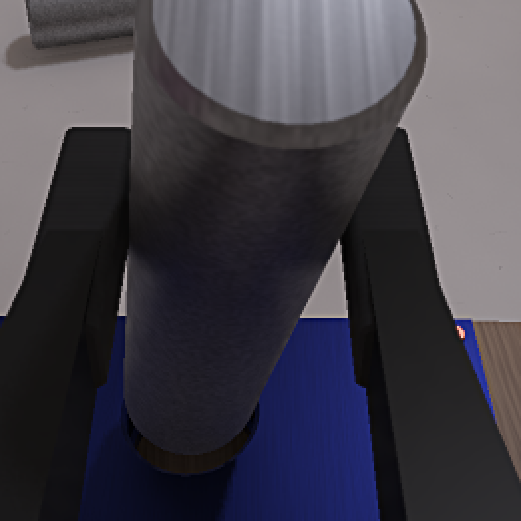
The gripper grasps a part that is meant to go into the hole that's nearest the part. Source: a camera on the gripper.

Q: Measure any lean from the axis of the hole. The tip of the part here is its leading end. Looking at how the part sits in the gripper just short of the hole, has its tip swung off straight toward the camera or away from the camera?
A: Its tip has swung 20.3° away from the camera.

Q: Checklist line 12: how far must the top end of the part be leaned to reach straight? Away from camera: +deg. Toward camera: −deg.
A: 20.3°

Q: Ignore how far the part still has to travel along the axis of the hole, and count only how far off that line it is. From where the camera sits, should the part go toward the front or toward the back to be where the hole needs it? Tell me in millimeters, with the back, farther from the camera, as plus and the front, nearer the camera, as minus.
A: +1.5 mm

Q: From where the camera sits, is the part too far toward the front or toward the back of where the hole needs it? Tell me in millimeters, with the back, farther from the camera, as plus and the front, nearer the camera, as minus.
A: -1.5 mm

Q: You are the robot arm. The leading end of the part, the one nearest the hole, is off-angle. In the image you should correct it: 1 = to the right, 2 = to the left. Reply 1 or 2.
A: 1
